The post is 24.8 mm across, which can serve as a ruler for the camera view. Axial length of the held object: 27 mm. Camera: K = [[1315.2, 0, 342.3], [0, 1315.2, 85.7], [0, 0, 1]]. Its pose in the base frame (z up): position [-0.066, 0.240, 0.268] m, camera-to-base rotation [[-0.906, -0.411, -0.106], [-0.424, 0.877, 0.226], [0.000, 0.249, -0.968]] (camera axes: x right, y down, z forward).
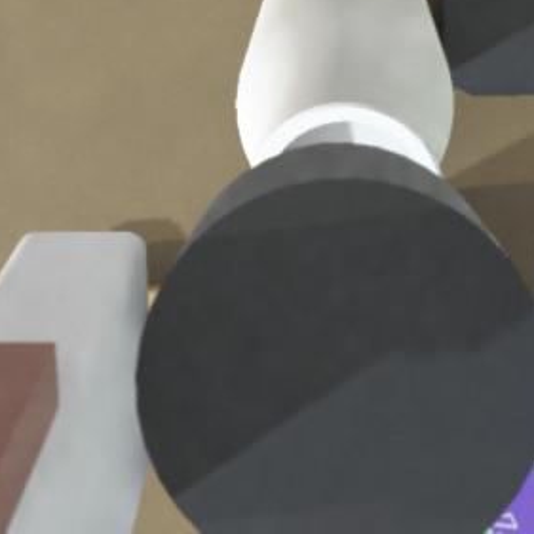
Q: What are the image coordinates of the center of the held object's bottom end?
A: (339, 304)

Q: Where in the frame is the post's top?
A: (345, 198)

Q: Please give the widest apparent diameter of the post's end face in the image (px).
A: 189

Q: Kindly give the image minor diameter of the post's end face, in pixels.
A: 178

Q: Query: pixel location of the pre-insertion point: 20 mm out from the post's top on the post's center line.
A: (346, 258)

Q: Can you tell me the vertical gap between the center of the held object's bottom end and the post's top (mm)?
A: 41.5

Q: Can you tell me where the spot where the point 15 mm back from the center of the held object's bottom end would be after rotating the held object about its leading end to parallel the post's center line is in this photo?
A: (338, 378)

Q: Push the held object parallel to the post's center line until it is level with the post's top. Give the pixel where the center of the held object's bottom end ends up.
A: (339, 167)

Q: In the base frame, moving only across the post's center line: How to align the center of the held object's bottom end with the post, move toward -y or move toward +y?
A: +y

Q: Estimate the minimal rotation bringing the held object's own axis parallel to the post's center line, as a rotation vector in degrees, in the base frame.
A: [-11, -4, 0]

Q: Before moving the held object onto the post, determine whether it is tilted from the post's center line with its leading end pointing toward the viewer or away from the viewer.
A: Away

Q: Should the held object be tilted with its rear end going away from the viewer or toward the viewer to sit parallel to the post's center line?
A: Away

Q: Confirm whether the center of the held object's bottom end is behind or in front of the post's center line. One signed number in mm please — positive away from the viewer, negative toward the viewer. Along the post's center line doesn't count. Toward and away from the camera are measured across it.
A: -4.1

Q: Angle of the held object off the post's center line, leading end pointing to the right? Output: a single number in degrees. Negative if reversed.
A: -1.0

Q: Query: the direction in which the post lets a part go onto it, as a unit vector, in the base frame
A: [0.00, 0.00, -1.00]
